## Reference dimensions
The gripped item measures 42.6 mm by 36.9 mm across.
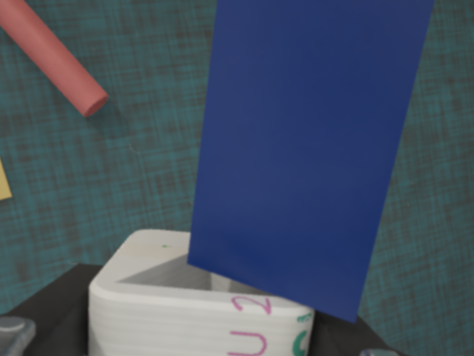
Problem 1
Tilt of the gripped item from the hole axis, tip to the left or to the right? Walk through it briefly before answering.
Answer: Tip at [281, 276]
50 mm back along its center line: [319, 69]
If it were straight, that would be at [311, 68]
The difference has a component of 8.1 px to the right
At about 4.53 px/mm, that's 8.1 / 4.53 = 1.8 mm
Its back end leans asin(1.8 / 50) = 2° that way, so its tip points to the left
Answer: Left
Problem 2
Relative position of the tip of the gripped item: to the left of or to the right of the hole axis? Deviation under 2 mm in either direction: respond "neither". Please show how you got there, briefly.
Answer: Tip at [281, 276], hole at [208, 271]
Gap along the axis ≈ 0.8 mm
Pushed straight in, it lands at [280, 279]
Its miss has a component of 72.5 px to the right
Scale that way ≈ 3.89 px/mm
Offset = 72.5 / 3.89 = 18.6 mm
Answer: Right
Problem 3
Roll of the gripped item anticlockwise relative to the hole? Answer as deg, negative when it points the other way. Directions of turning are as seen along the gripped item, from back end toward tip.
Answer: -31
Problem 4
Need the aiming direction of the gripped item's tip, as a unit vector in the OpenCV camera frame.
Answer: [-0.13, 0.96, 0.26]
